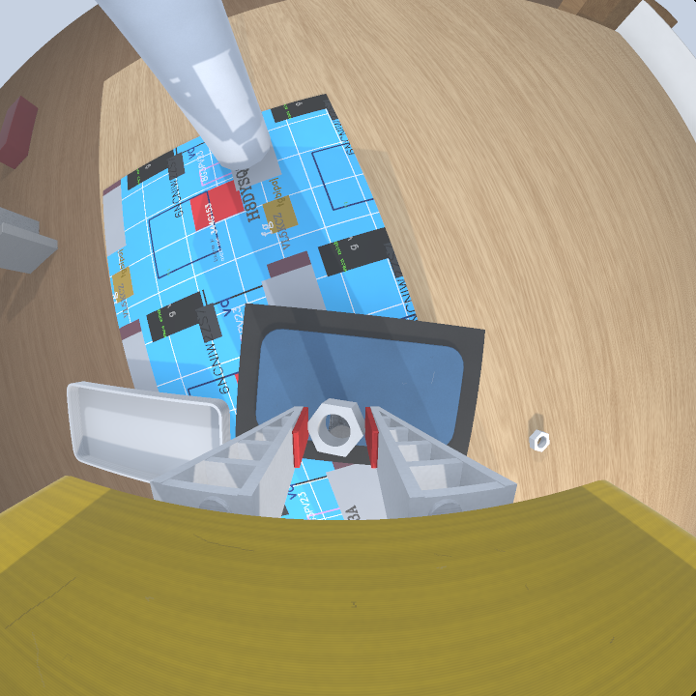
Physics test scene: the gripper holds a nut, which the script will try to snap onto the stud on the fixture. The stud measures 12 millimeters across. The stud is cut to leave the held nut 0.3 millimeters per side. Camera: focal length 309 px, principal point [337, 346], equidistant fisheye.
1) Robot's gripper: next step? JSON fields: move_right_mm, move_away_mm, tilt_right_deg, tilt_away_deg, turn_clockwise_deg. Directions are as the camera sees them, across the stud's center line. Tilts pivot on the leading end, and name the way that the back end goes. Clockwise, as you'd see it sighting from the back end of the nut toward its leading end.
{"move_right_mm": 0.4, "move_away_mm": 7.5, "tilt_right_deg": 14, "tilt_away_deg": 0, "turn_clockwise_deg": 0}
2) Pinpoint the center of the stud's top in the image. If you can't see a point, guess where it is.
[341, 437]
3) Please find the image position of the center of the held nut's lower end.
[340, 423]
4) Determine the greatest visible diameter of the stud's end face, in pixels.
28
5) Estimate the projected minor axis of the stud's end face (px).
26
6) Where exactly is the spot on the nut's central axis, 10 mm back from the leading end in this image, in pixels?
[333, 430]
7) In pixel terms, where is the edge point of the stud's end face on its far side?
[341, 450]
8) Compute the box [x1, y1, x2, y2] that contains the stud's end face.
[327, 424, 355, 450]
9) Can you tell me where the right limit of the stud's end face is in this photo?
[355, 437]
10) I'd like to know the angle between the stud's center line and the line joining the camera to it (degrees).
18.3
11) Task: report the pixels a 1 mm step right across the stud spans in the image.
2.4
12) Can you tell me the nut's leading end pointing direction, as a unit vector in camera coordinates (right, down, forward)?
[0.26, -0.03, 0.97]
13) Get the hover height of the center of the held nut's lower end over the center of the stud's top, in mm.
4.2
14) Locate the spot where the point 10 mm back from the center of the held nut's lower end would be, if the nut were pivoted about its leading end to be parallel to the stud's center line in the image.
[340, 430]
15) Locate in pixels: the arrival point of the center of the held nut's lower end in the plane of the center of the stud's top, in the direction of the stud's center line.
[340, 420]
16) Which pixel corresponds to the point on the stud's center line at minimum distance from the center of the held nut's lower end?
[341, 441]
